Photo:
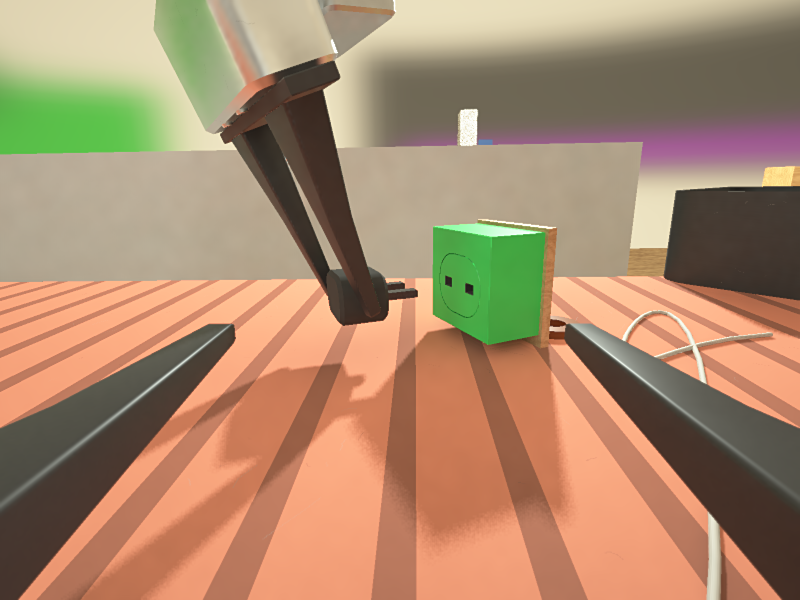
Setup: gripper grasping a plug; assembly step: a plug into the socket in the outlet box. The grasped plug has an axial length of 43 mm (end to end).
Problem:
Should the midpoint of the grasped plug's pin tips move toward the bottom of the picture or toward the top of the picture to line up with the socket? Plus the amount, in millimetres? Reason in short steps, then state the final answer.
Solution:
Tip at (409, 288), socket at (458, 285)
Gap along the axis ≈ 26.9 mm
Pushed straight in, it lands at (451, 283)
Its miss has a component of 2.4 px toward the top of the picture
Scale that way ≈ 1.75 px/mm
Offset = 2.4 / 1.75 = 1.4 mm
So: down, 1.4 mm
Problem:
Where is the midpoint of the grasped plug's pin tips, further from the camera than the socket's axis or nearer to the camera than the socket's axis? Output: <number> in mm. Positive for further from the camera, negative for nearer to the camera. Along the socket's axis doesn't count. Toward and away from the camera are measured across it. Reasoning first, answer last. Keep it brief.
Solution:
Tip at (409, 288), socket at (458, 285)
Gap along the axis ≈ 26.9 mm
Pushed straight in, it lands at (451, 283)
Its miss has a component of 6.7 px further from the camera
Scale that way ≈ 0.9 px/mm
Offset = 6.7 / 0.9 = 7.4 mm
So: 7.4
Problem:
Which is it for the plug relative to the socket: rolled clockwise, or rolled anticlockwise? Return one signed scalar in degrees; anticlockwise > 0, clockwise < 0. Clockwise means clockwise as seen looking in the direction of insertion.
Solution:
2
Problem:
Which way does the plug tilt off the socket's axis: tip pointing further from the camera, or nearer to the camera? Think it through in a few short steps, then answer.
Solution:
Tip at (409, 288)
30 mm back along its center line: (356, 294)
If it were straight, that would be at (358, 295)
The difference has a component of 2.1 px further from the camera
At about 0.58 px/mm, that's 2.1 / 0.58 = 3.6 mm
Its tail end leans asin(3.6 / 30) = 7° that way, so its tip points nearer to the camera
So: nearer
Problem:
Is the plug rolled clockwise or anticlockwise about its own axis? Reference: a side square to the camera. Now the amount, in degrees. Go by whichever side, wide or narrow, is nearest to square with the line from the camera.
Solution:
clockwise, 12°
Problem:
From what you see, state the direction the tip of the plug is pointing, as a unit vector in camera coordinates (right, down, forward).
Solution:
[0.95, -0.11, 0.29]
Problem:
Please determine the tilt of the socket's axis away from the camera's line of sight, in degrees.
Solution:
59°
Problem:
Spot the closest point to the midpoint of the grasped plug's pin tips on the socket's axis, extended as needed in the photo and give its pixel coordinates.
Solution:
(415, 290)
